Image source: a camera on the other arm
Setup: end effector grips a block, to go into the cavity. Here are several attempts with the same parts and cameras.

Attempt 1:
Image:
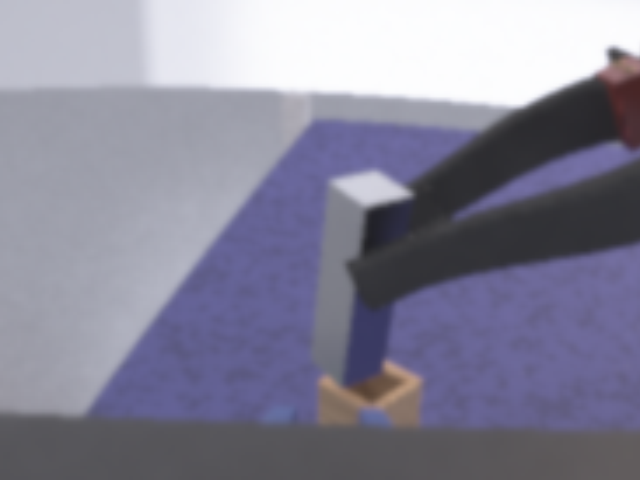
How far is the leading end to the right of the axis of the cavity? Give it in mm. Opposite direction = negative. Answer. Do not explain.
-8
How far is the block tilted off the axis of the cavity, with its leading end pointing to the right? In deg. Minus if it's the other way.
-5.6
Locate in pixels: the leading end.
(346, 366)

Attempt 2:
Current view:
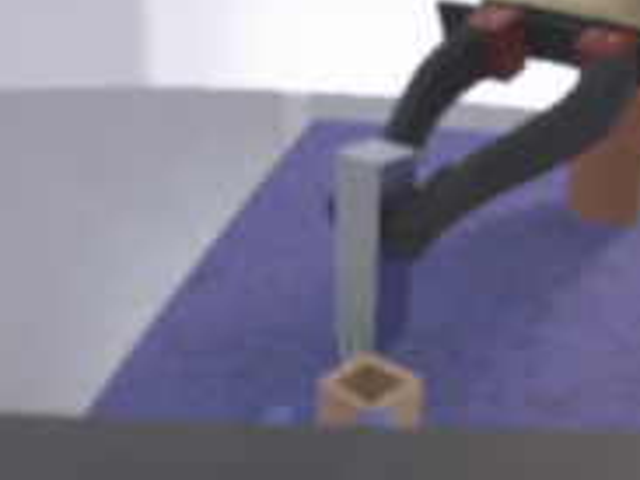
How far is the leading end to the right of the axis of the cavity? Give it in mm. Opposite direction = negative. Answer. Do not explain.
0
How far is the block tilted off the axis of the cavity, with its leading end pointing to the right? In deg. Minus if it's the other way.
0.0
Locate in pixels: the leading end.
(371, 337)
